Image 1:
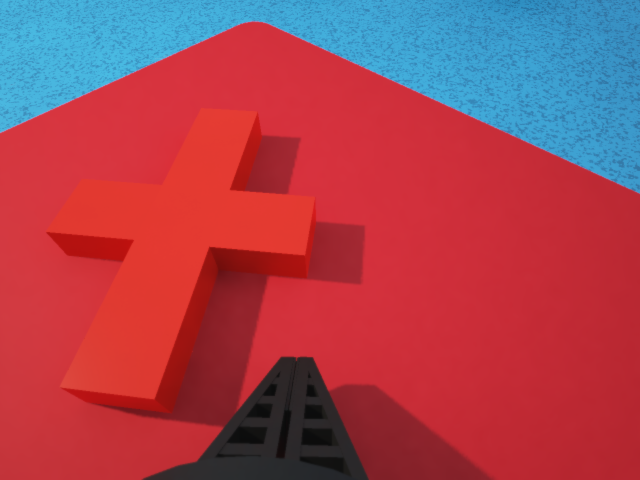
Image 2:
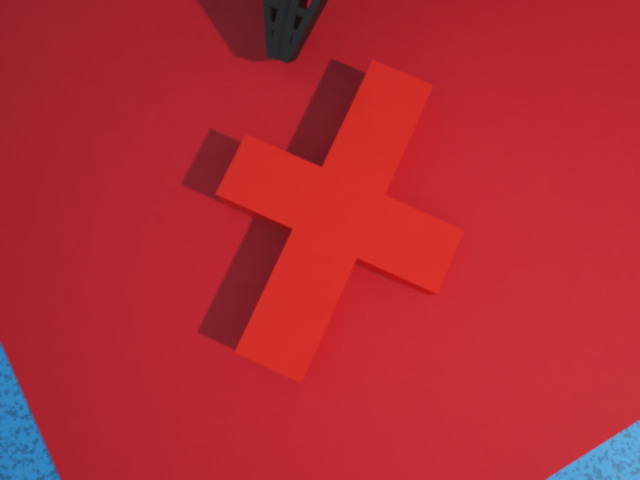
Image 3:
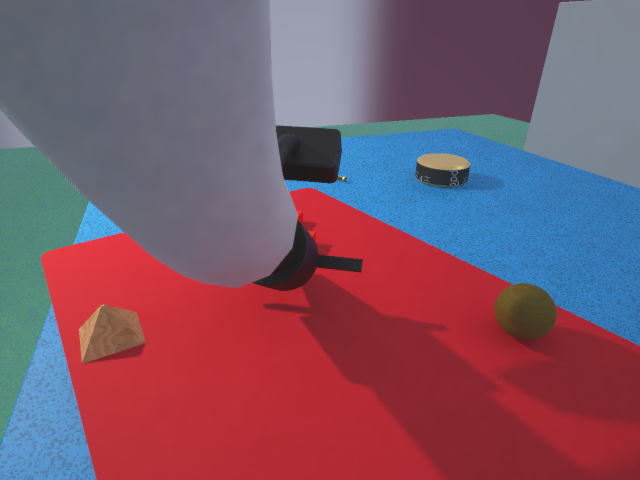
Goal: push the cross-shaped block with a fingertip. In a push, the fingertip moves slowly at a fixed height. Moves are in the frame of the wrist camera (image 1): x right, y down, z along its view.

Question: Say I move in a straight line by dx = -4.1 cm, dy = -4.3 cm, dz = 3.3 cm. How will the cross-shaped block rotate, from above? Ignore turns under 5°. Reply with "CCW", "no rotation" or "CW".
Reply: no rotation

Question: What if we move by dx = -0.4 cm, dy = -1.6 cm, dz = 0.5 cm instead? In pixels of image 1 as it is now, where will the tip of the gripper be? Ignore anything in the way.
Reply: [286, 320]

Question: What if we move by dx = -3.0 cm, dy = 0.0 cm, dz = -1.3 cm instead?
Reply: [179, 397]
